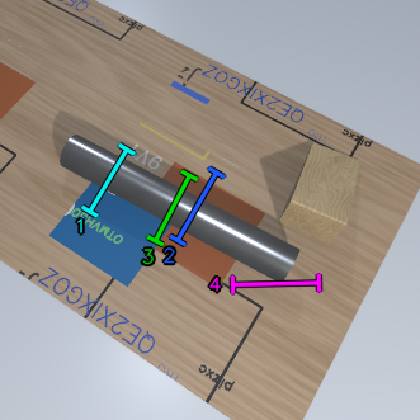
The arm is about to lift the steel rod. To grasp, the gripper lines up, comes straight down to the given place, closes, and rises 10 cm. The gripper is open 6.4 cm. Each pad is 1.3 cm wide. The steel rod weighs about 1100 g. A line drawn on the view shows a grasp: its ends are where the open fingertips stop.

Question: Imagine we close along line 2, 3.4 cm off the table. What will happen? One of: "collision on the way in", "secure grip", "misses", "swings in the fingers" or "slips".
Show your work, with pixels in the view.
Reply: Open fingertips: (177, 240) and (216, 172)
Way in: clear.
Between the pads: nothing. They close 0.4 cm short of it.
Answer: misses
